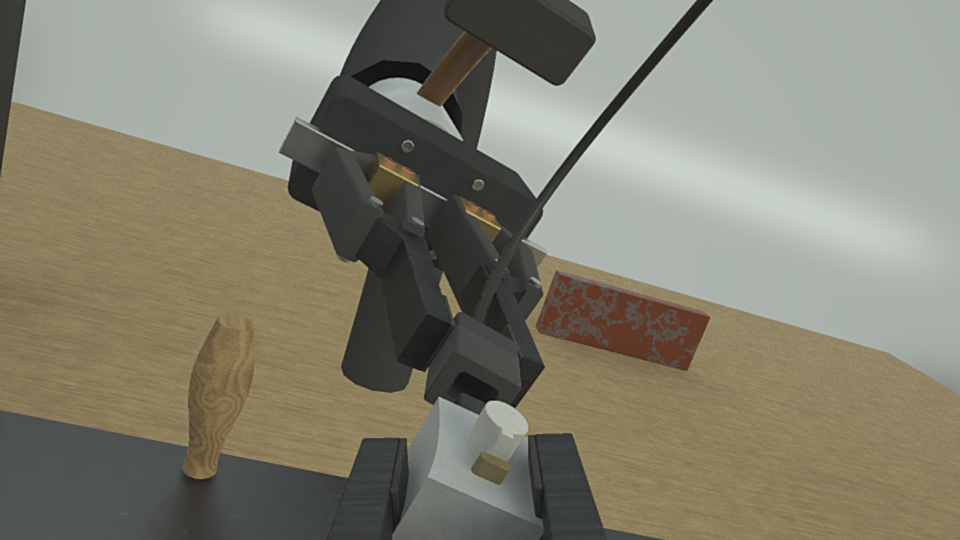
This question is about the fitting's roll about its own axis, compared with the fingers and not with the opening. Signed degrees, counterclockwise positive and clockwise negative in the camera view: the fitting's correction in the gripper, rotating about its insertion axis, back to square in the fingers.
29.0°
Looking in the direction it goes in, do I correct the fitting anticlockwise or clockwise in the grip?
anticlockwise
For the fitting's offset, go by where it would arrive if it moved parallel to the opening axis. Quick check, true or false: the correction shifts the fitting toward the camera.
False
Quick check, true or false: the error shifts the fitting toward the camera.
True
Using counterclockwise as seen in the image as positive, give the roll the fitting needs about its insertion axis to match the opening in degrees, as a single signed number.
-4.0
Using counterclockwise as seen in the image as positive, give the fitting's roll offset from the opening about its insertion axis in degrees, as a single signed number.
4.0
